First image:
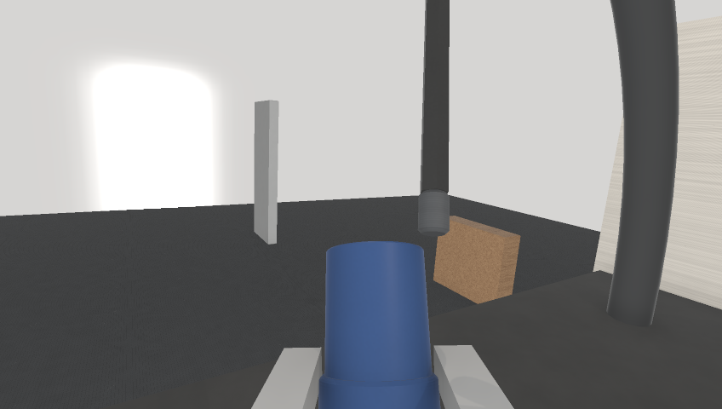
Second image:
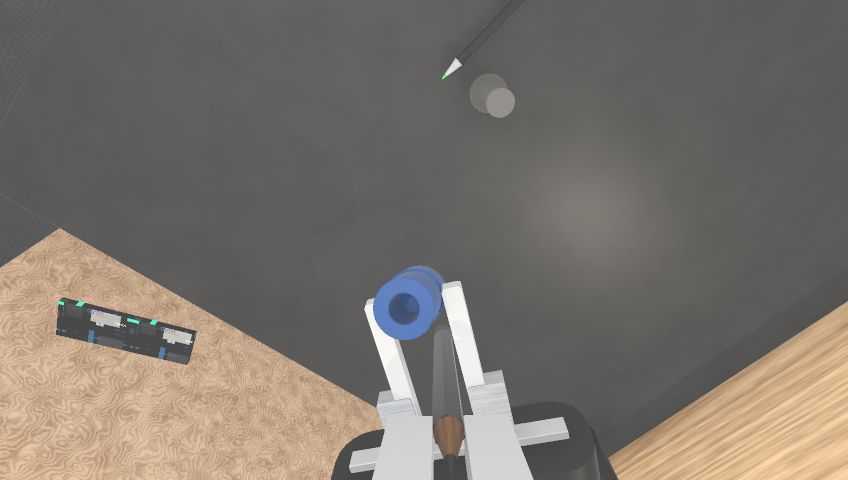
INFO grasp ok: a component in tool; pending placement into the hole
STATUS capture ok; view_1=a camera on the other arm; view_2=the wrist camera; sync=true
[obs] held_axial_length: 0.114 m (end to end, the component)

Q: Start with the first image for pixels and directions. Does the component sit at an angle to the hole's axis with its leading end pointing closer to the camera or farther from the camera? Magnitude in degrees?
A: 0.9° farther
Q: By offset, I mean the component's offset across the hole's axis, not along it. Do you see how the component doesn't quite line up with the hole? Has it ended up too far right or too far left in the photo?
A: It's ended up too far right.
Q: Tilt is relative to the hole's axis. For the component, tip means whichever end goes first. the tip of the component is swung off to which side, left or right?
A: left
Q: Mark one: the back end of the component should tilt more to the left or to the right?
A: left
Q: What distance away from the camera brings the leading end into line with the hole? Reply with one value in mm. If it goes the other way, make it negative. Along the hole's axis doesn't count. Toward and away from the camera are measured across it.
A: 12.9
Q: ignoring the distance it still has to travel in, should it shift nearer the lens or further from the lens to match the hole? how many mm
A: further from the lens, 12.9 mm
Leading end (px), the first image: (433, 233)
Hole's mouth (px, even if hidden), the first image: (374, 251)
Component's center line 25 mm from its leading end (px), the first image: (434, 148)
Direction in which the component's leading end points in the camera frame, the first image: [-0.07, 0.96, -0.28]
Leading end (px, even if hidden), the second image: (442, 333)
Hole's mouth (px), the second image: (403, 309)
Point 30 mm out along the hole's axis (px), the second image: (391, 321)
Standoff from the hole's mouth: 1.6 mm
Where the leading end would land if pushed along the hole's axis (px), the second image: (443, 332)
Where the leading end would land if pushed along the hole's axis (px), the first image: (433, 239)
